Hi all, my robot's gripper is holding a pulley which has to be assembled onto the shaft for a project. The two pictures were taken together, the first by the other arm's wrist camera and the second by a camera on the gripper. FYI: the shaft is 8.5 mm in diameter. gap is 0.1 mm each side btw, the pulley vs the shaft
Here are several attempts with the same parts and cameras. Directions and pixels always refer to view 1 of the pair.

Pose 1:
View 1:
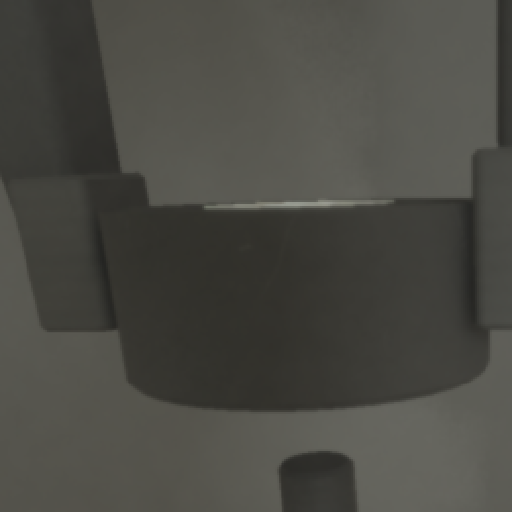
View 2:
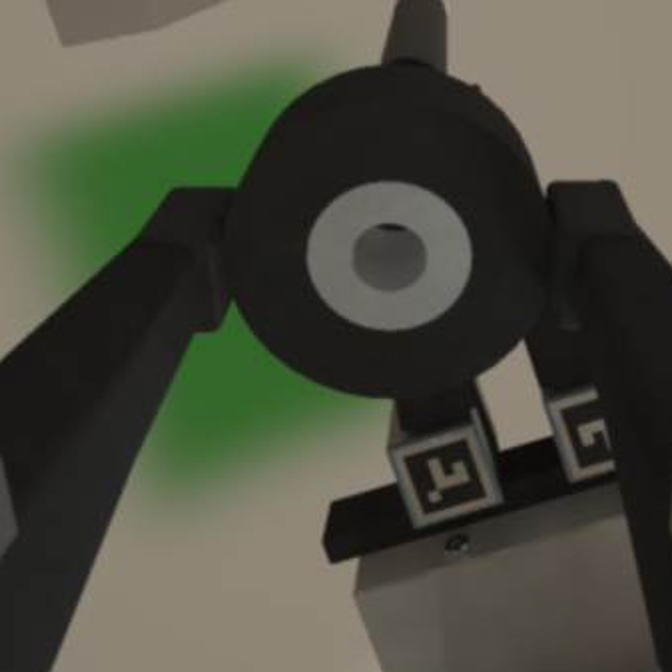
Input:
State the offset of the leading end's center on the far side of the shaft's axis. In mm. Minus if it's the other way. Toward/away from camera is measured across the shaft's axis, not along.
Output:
1.5
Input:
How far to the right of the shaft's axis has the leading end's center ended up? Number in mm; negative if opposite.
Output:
0.5
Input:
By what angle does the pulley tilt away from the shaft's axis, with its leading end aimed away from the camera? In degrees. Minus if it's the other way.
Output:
0
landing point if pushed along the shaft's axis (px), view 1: (319, 457)

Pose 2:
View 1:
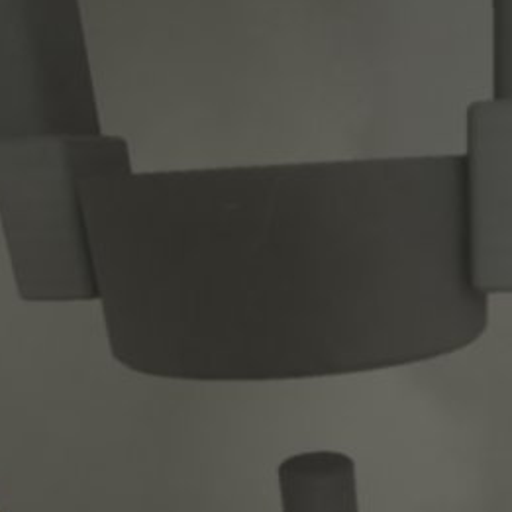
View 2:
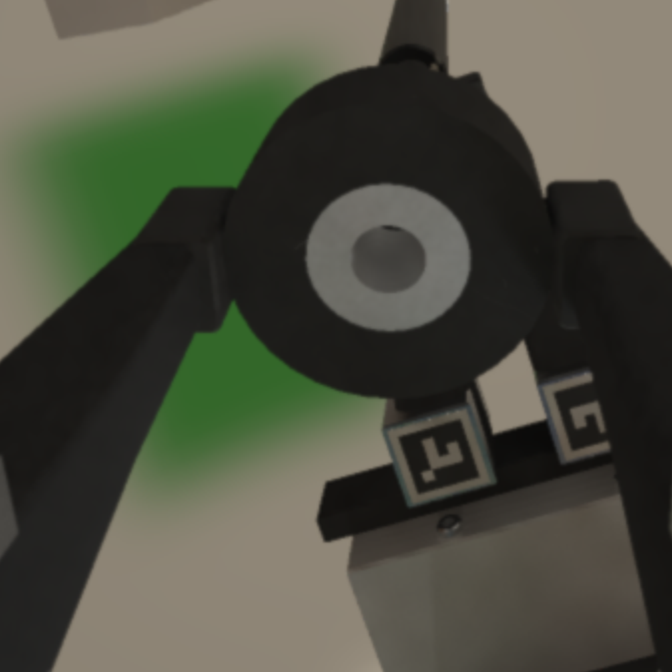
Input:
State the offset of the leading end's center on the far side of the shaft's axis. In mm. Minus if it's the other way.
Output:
0.0
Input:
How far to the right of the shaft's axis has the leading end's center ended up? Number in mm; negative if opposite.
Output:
0.0
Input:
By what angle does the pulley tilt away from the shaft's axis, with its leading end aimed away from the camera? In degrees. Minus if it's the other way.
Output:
0
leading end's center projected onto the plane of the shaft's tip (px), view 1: (315, 461)

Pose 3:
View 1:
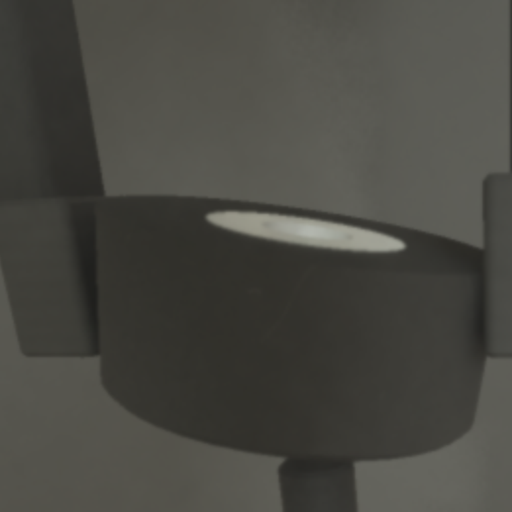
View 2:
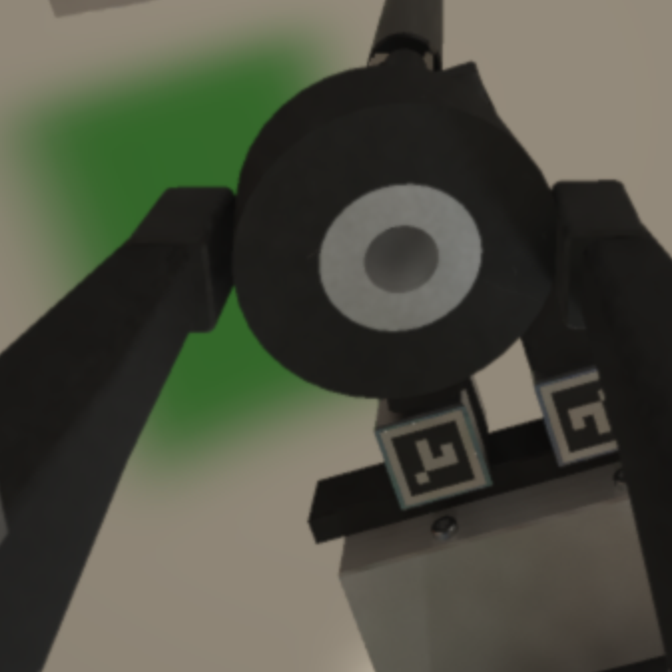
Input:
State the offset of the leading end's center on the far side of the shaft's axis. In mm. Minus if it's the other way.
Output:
-1.7
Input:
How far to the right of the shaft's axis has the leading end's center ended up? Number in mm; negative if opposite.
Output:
-1.6
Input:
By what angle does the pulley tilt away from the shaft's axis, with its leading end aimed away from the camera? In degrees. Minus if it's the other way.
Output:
4
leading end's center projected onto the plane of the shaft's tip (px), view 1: (301, 467)

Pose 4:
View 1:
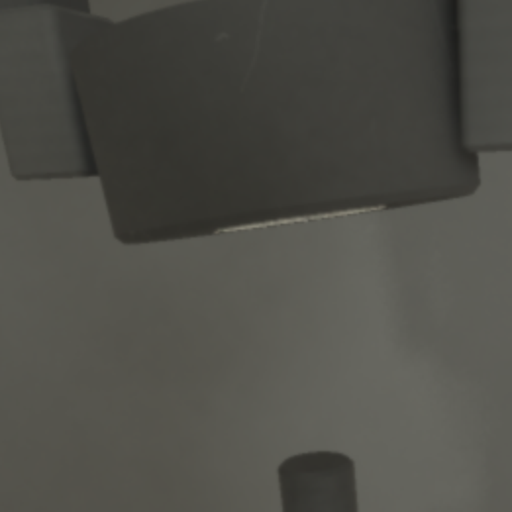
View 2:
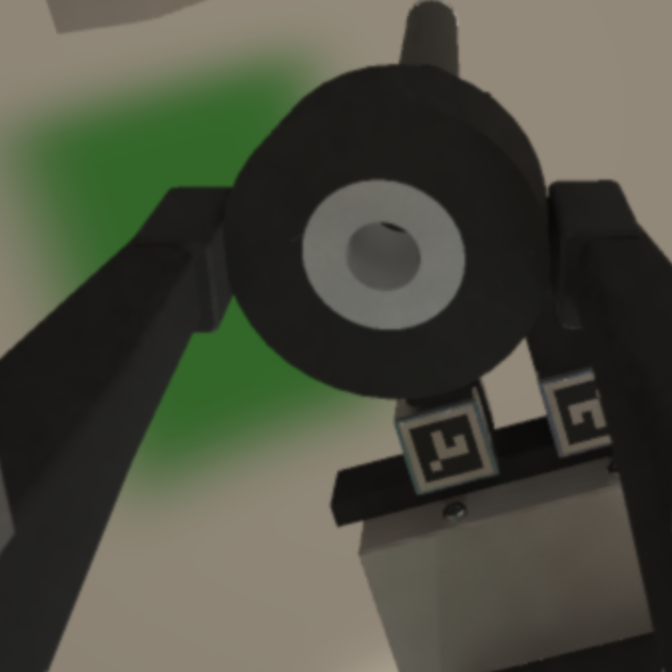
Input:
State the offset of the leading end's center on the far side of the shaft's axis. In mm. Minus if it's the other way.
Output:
7.2
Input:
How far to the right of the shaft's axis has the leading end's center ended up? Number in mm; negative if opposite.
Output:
1.1
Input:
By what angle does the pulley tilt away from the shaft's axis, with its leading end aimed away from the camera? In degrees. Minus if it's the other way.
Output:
-4
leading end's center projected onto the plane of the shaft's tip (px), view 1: (322, 442)

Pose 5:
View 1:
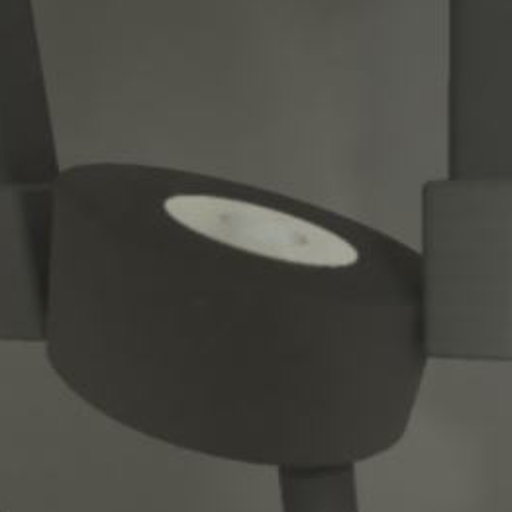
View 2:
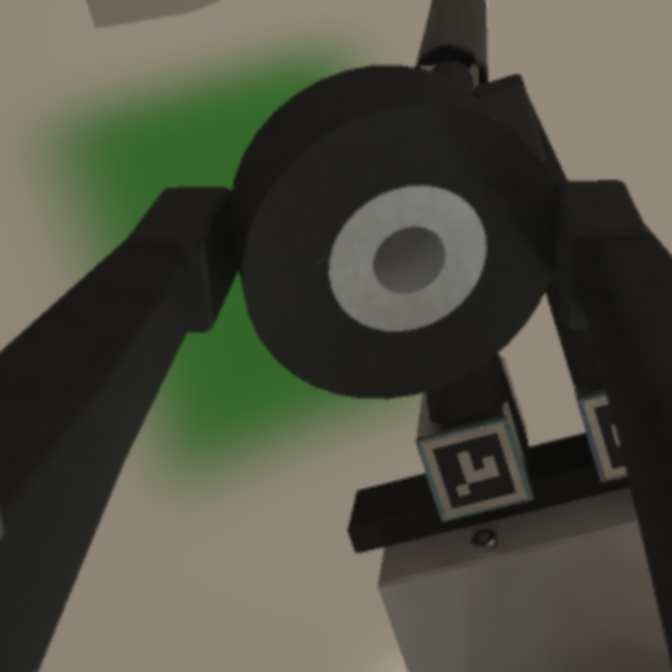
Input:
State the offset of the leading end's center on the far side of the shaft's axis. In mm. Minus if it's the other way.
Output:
3.1
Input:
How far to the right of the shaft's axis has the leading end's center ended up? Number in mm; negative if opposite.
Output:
-7.5
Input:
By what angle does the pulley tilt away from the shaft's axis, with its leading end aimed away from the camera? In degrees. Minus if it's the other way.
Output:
11
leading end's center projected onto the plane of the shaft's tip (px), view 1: (246, 460)

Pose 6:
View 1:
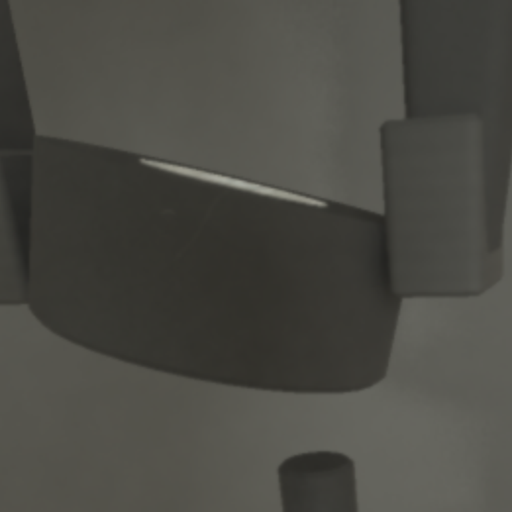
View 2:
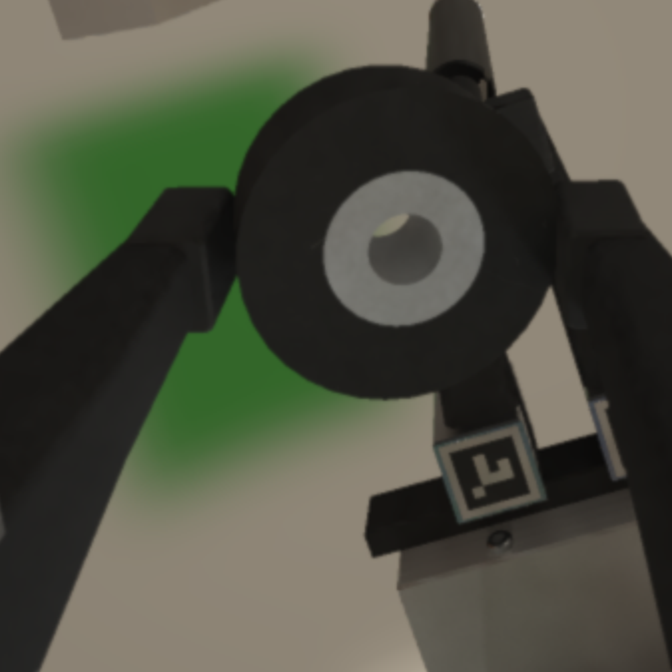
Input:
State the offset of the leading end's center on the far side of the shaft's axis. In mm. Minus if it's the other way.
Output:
7.3
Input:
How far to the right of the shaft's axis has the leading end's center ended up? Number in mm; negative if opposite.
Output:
-9.0
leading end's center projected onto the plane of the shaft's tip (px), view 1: (232, 451)
